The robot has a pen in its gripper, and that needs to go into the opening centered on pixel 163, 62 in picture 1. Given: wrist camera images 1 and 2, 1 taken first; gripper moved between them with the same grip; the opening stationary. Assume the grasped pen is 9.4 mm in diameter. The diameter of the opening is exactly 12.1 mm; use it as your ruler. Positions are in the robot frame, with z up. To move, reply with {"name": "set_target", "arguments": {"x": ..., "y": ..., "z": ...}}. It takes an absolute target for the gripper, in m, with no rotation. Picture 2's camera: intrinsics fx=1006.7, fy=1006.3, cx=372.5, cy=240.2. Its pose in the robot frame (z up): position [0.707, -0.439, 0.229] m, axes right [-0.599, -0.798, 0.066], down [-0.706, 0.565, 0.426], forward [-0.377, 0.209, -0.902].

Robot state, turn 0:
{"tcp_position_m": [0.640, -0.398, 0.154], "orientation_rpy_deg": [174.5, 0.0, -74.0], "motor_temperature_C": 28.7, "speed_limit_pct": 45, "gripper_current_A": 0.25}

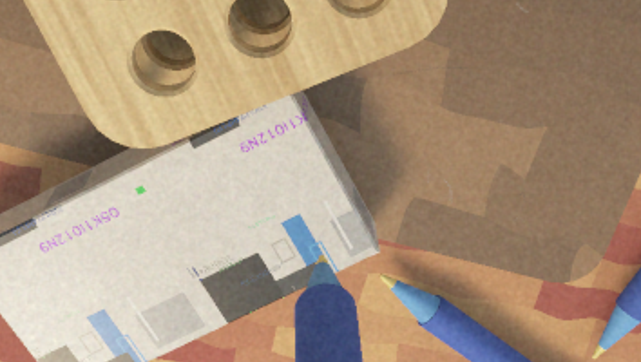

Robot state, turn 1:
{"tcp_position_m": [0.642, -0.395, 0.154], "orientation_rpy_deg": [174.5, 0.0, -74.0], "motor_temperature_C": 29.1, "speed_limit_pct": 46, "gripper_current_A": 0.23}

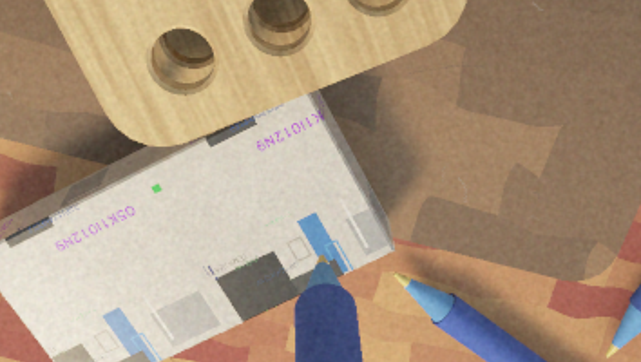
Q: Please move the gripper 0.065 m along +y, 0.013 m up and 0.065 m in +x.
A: {"name": "set_target", "arguments": {"x": 0.707, "y": -0.330, "z": 0.167}}
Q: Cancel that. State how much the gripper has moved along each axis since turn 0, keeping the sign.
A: [0.002, 0.003, 0.000]
